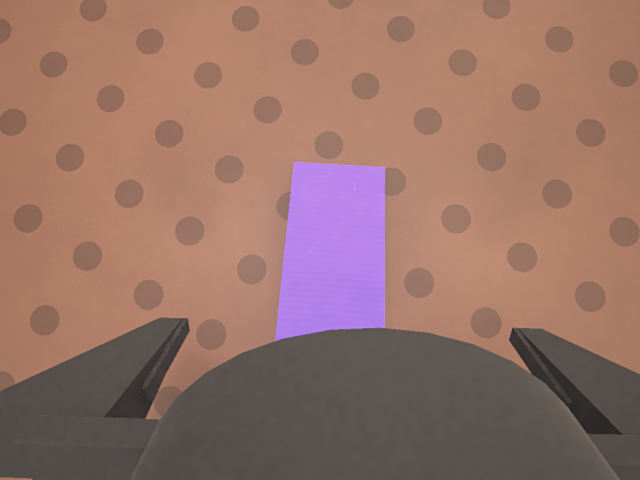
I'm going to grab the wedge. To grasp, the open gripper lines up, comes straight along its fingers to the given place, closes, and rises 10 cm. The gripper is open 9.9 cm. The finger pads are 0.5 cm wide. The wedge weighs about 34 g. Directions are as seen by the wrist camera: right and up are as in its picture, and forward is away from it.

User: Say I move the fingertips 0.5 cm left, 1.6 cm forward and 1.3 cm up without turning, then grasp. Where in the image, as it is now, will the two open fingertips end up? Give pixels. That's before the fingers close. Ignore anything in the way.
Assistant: (190, 276) and (472, 283)

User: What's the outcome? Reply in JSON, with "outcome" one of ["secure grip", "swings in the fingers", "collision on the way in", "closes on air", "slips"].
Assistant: {"outcome": "secure grip"}
